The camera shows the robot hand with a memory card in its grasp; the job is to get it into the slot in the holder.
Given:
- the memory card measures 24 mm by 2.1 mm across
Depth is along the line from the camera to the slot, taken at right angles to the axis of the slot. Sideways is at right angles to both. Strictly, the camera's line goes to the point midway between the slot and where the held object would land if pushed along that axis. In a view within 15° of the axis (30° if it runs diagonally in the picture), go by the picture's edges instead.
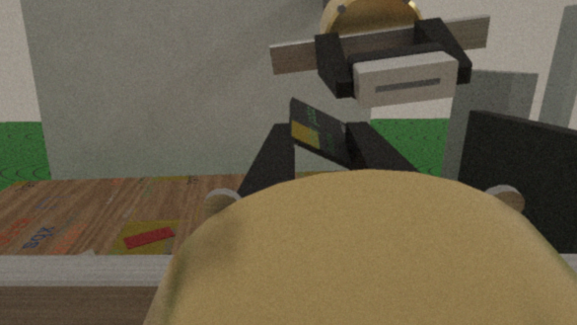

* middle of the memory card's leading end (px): (319, 113)
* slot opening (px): (407, 85)
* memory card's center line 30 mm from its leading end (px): (326, 152)
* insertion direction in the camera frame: [0.02, -0.50, 0.87]
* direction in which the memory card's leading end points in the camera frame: [0.03, -0.49, 0.87]
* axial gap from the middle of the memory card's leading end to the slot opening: 11.1 mm
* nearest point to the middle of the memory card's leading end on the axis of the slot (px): (416, 95)
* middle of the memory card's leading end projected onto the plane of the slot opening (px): (317, 102)

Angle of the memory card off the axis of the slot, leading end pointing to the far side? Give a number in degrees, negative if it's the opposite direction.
0.7

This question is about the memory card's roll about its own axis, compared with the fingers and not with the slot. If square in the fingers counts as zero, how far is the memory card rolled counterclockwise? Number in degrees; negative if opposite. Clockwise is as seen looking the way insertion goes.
-28.7

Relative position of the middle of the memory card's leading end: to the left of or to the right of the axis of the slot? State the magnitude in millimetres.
left, 33.0 mm

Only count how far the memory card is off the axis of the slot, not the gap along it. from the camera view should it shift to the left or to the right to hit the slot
to the right

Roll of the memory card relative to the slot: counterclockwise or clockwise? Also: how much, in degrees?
clockwise, 35.3 degrees

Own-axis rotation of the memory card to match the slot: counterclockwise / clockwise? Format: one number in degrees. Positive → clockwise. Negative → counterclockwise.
-35.3
